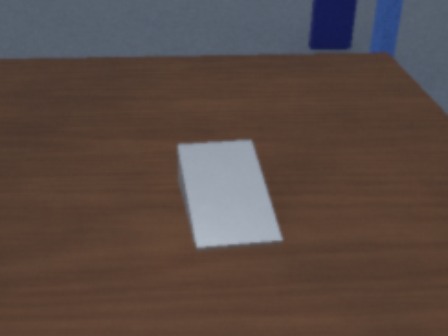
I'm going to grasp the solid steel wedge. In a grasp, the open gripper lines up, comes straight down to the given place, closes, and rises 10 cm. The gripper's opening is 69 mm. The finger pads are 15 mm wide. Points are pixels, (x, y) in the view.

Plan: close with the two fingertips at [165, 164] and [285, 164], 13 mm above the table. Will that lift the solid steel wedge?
Yes
